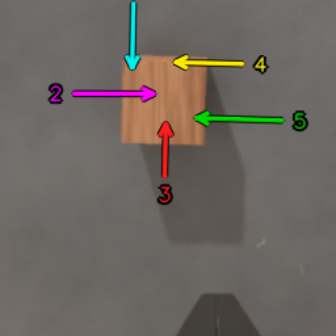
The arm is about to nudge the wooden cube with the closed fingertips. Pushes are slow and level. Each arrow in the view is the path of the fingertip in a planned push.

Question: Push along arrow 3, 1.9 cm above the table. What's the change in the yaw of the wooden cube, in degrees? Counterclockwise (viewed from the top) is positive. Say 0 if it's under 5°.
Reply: 0
